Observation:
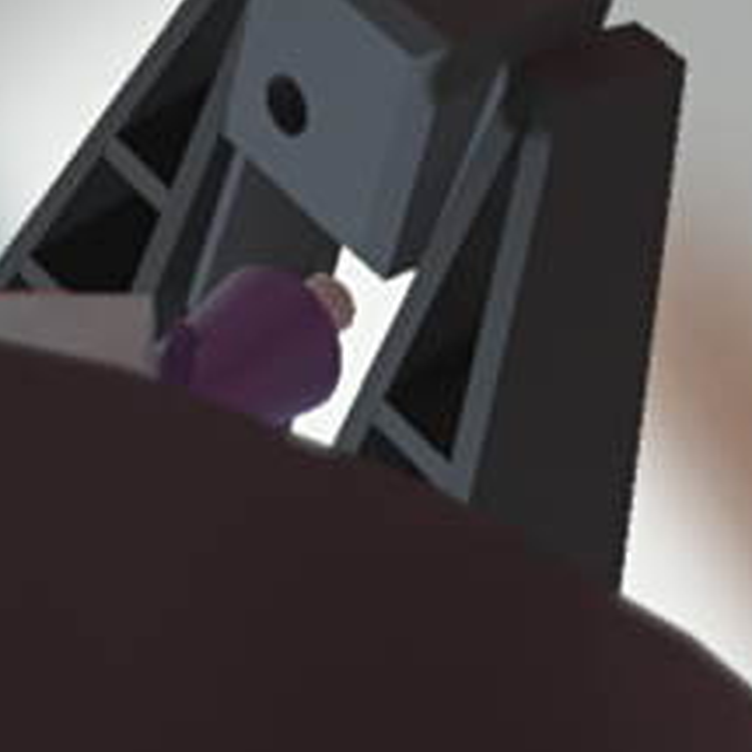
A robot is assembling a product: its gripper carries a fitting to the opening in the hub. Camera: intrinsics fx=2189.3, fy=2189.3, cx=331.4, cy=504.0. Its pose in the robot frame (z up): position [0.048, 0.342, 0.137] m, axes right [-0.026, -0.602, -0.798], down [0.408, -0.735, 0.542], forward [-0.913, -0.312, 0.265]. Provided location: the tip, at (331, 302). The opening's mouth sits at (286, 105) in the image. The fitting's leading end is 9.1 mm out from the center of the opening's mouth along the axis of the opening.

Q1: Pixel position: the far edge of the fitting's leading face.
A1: (309, 311)

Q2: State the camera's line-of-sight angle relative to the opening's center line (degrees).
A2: 54°

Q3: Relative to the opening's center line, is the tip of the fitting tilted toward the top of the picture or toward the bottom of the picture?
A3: Up

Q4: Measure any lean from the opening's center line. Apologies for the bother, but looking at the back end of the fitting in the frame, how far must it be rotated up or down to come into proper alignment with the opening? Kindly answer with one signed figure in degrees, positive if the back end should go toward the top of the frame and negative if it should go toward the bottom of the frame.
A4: +7°

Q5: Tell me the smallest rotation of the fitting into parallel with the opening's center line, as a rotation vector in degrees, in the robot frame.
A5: [-1, -13, 8]

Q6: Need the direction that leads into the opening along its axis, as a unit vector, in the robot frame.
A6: [-0.67, -0.35, -0.65]

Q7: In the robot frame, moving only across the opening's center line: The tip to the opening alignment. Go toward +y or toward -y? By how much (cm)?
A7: +y, 1.17 cm

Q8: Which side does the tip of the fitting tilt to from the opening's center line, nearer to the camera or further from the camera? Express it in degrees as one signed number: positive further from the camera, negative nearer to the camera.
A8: 14

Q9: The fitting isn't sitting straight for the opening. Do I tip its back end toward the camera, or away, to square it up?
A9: Away

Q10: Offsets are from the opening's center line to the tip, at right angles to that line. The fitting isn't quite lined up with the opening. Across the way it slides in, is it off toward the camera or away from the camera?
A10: toward

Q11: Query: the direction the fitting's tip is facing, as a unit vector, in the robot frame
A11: [-0.84, -0.22, -0.49]
